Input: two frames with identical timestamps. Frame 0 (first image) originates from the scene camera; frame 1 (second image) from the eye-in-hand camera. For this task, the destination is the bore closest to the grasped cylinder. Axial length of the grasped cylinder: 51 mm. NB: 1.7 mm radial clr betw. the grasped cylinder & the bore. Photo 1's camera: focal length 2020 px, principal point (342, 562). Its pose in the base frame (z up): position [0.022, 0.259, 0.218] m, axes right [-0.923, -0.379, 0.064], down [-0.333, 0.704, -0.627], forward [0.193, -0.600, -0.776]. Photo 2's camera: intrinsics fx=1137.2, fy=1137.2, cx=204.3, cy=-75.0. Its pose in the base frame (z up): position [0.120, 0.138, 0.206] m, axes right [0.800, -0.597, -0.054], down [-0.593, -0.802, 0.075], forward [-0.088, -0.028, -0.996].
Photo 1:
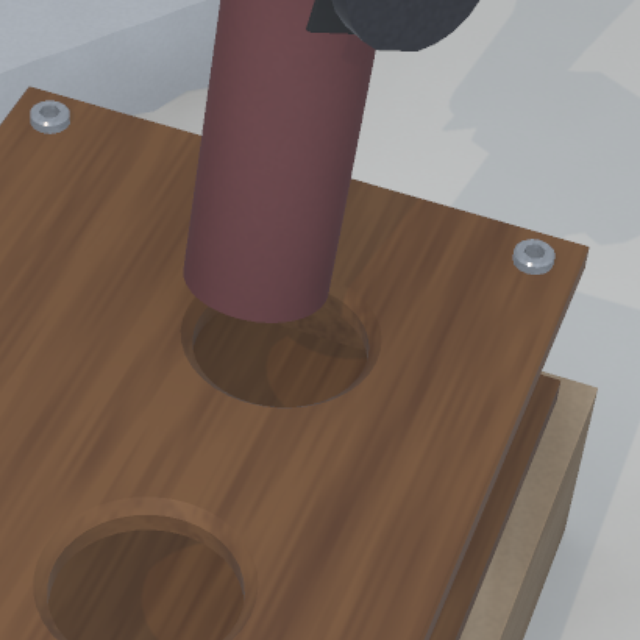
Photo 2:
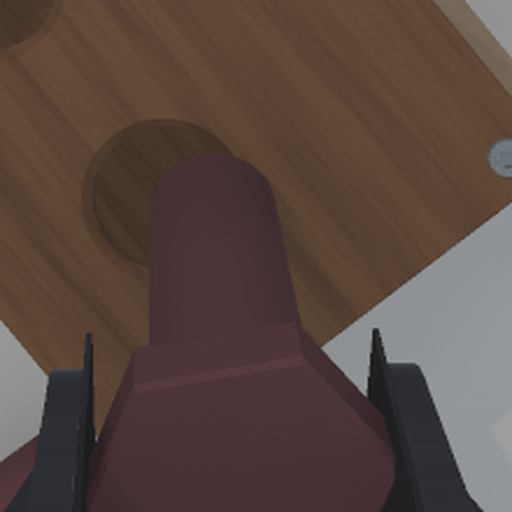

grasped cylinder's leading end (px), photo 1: (256, 280)
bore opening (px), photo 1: (281, 334)
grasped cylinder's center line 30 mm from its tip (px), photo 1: (296, 39)
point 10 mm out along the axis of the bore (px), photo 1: (285, 269)
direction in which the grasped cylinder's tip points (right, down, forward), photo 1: [-0.17, 0.75, 0.65]
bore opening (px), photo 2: (164, 201)
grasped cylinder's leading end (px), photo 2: (212, 211)
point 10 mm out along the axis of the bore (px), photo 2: (157, 226)
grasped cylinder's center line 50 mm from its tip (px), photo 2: (240, 487)
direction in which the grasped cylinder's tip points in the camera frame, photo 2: [-0.04, -0.25, 0.97]
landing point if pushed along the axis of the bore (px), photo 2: (213, 205)
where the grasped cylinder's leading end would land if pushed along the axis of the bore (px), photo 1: (255, 297)
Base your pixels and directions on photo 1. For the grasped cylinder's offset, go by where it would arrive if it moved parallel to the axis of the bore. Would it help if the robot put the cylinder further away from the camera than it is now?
No
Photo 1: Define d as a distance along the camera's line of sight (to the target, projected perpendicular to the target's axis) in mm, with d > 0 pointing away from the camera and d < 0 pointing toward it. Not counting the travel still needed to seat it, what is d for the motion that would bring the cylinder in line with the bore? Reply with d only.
-5.8
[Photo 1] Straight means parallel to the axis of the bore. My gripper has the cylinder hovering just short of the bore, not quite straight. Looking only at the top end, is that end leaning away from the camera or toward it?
Away from the camera.
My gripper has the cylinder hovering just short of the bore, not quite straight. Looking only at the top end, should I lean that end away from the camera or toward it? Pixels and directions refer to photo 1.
Toward the camera.
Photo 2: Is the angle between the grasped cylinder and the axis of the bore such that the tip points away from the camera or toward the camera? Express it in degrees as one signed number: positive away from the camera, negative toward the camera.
-9
